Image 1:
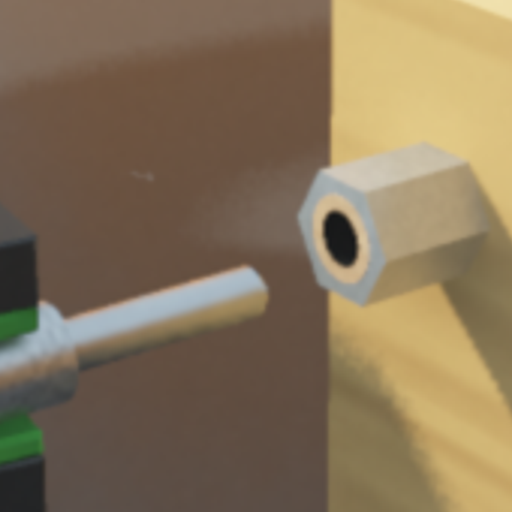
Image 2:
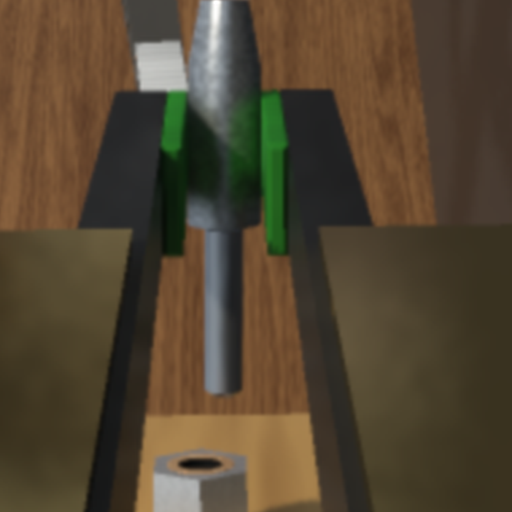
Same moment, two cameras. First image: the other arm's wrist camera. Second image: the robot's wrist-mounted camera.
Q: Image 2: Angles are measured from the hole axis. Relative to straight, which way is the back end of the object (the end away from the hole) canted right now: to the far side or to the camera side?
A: Camera side

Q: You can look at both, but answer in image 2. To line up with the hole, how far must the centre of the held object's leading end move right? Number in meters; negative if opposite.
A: -0.0025
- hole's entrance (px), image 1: x=340, y=238
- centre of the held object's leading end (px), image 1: x=257, y=289
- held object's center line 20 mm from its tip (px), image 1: x=27, y=359
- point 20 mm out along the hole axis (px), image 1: x=124, y=303
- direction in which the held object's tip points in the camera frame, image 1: [0.80, -0.21, 0.56]
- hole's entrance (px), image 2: x=200, y=464
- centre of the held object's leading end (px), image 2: x=223, y=394
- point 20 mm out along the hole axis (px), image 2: x=198, y=274
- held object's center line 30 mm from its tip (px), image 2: x=224, y=107
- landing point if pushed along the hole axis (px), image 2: x=224, y=465
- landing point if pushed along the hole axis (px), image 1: x=335, y=265

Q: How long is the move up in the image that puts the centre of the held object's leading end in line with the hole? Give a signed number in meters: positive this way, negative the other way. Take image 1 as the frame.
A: 0.0019
